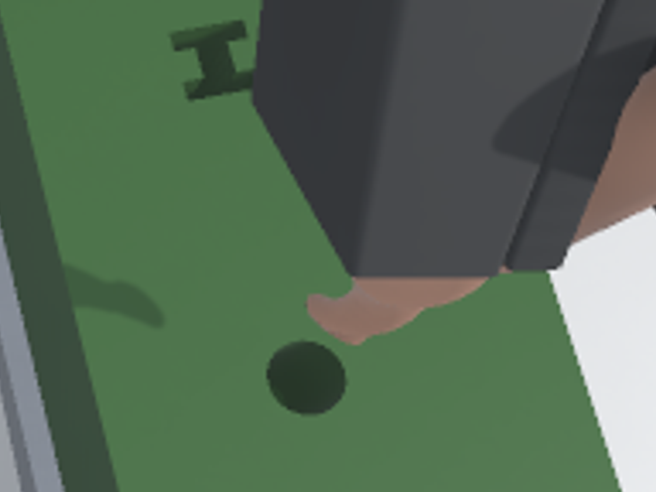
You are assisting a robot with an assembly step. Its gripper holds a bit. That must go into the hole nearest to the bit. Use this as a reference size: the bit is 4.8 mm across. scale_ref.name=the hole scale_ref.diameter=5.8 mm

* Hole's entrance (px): (306, 377)
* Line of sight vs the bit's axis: 16°
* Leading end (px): (335, 319)
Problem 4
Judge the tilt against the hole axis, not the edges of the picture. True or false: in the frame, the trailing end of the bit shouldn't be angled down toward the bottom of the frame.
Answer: True
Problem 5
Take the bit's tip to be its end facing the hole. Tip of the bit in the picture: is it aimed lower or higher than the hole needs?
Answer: higher
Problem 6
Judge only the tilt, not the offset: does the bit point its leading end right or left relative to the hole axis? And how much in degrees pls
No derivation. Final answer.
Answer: Right, 4°
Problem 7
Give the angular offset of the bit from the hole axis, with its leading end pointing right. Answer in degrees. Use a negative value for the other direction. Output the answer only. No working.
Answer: 4
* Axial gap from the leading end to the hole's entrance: 10.0 mm
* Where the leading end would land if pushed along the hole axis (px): (291, 349)
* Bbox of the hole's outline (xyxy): [267, 340, 345, 415]
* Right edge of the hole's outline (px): (345, 377)
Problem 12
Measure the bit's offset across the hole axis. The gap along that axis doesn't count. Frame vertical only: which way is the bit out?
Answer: Toward the top
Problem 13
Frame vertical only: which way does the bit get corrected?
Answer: Toward the bottom
